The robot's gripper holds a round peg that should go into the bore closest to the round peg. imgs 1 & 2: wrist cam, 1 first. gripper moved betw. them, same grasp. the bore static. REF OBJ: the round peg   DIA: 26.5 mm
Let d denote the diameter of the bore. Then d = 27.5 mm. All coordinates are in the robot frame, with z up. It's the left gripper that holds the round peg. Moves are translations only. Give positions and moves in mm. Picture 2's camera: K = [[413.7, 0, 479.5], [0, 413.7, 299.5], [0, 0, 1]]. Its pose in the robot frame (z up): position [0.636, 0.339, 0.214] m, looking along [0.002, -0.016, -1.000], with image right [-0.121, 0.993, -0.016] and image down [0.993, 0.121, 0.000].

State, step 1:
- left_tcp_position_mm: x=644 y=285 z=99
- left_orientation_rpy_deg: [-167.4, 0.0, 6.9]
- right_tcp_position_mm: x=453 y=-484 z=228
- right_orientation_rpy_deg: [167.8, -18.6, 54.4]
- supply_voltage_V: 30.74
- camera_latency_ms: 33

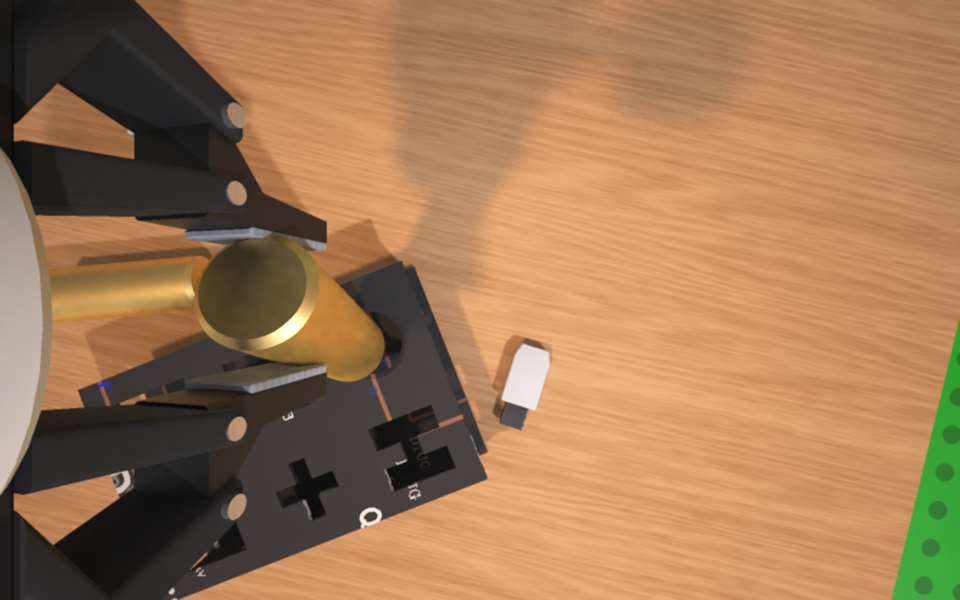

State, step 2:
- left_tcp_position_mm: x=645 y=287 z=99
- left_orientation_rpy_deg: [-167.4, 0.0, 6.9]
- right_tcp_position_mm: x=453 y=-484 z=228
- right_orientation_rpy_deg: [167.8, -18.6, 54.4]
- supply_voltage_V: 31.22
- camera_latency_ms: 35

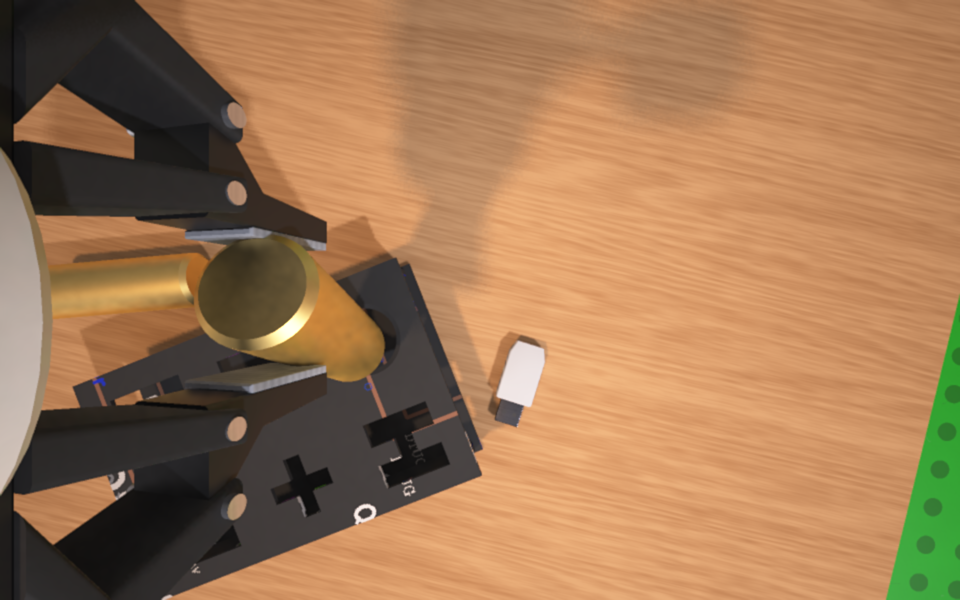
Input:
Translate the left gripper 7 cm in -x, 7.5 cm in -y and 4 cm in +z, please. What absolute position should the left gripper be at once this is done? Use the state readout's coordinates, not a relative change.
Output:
x=575 y=212 z=139
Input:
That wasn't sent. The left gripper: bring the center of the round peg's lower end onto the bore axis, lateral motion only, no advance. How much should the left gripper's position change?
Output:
x=-2 y=0 z=0
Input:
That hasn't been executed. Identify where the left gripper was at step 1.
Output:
x=644 y=285 z=99
